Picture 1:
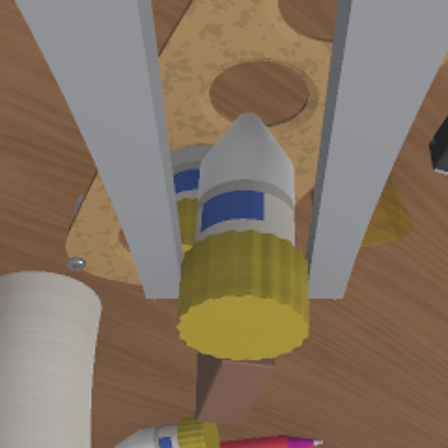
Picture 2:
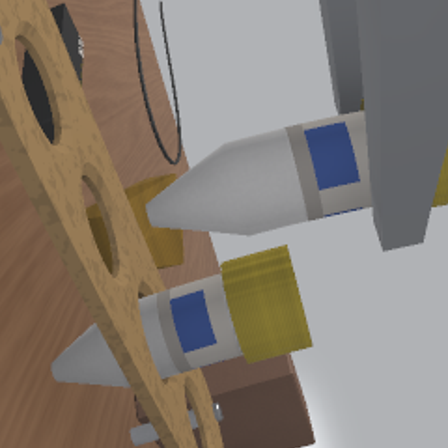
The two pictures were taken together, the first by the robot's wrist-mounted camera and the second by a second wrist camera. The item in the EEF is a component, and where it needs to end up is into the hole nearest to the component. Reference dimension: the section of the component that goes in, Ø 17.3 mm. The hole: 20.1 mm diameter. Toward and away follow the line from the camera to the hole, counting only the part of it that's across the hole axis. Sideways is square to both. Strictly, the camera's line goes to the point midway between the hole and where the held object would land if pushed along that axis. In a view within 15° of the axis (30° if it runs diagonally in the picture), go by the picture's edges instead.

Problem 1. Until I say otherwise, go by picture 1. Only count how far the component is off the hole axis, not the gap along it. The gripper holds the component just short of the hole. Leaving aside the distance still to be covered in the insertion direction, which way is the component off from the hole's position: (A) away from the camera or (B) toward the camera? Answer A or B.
B
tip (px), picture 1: [248, 119]
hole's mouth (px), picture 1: [258, 99]
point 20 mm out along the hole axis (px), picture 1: [259, 162]
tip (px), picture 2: [149, 215]
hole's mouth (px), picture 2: [106, 224]
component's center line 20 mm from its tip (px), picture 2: [262, 182]
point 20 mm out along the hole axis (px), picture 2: [215, 189]
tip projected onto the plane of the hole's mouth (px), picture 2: [105, 230]
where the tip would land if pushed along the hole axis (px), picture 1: [248, 95]
